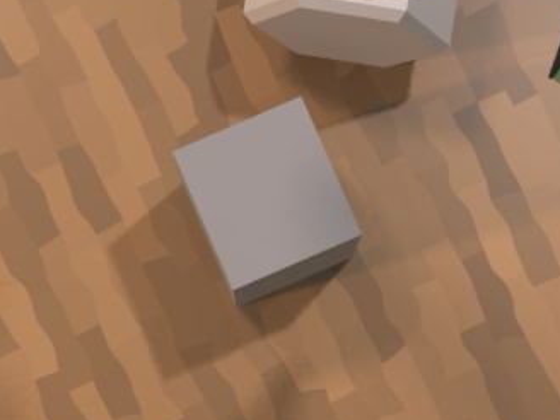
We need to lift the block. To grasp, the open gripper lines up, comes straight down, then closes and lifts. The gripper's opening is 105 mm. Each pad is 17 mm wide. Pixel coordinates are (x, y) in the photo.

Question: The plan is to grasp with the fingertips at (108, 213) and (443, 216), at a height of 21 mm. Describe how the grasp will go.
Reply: It's held firmly, and lifts cleanly.
